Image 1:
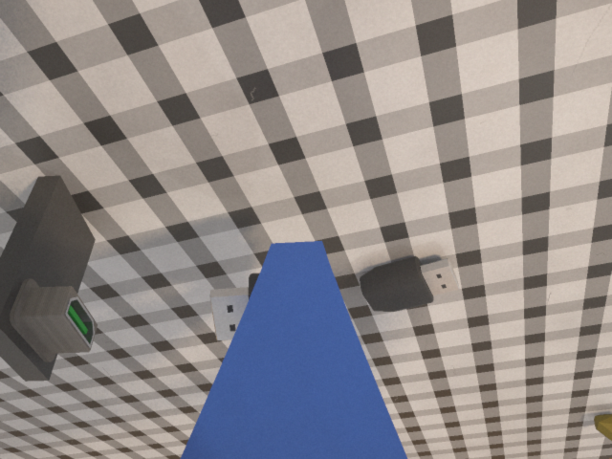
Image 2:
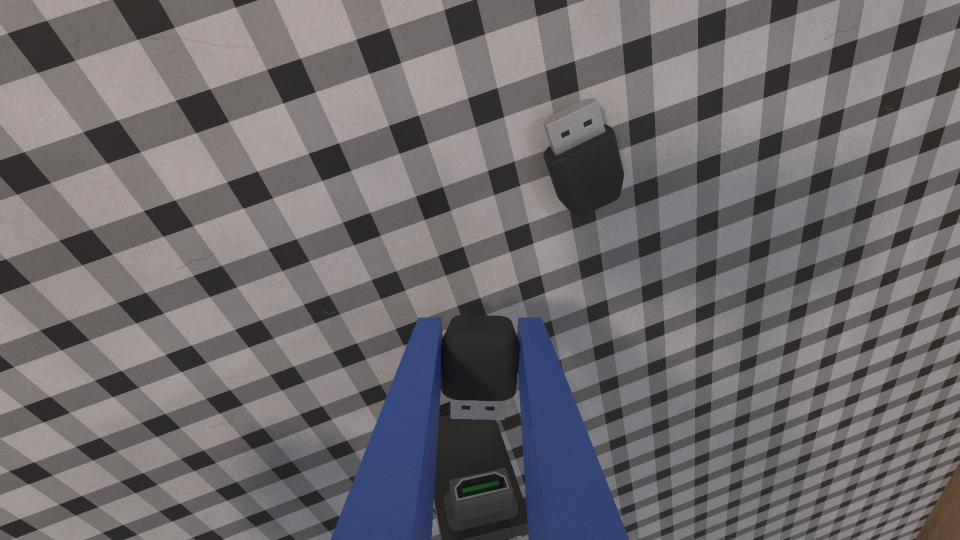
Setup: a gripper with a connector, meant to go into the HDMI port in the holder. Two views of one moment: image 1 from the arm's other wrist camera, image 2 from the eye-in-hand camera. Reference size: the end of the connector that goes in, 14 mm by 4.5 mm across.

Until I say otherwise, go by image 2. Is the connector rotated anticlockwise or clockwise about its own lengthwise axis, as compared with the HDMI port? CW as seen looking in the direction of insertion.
clockwise

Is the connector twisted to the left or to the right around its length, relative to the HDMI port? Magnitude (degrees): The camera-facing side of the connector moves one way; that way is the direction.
left, 14°

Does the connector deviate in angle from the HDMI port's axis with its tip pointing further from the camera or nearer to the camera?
nearer

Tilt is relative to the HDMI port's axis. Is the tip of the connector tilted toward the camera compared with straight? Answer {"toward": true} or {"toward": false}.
{"toward": true}
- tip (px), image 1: (213, 313)
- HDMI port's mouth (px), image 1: (81, 320)
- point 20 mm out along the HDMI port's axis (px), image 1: (163, 317)
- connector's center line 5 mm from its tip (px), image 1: (234, 311)
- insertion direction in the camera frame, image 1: [-1.00, 0.04, 0.04]
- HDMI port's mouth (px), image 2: (480, 485)
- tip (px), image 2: (477, 413)
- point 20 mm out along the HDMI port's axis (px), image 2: (481, 442)
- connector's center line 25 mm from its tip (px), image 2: (480, 337)
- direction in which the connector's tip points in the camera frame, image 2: [-0.04, 0.87, 0.50]
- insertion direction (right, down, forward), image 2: [0.00, 0.82, 0.57]
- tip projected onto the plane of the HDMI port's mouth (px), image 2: (477, 485)
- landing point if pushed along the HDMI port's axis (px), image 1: (80, 317)
